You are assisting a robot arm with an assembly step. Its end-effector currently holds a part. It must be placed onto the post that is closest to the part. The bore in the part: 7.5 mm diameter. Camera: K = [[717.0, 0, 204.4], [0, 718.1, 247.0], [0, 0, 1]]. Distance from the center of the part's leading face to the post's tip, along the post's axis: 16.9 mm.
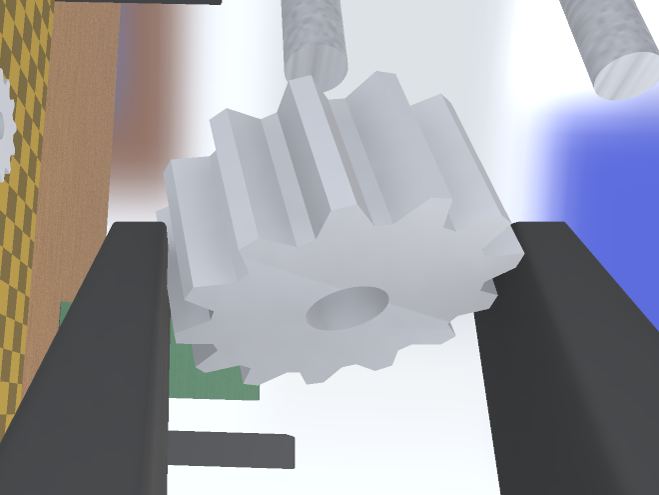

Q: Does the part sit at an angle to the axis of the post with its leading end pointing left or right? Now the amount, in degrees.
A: Left, 11°
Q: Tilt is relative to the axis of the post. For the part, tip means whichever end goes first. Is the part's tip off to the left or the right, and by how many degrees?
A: The left, 11°
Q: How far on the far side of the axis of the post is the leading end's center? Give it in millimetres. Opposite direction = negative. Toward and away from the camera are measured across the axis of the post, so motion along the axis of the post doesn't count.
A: 0.4
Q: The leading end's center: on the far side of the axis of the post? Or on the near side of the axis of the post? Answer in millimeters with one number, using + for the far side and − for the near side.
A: 0.4
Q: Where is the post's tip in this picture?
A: [316, 70]
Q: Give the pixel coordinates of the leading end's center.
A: [310, 192]
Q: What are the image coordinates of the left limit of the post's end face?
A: [284, 73]
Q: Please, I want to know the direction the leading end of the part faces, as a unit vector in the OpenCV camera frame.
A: [-0.16, -0.81, 0.56]
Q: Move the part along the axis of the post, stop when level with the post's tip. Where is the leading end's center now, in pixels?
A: [302, 74]
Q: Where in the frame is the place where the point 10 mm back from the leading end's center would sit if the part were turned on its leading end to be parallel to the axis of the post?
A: [316, 277]
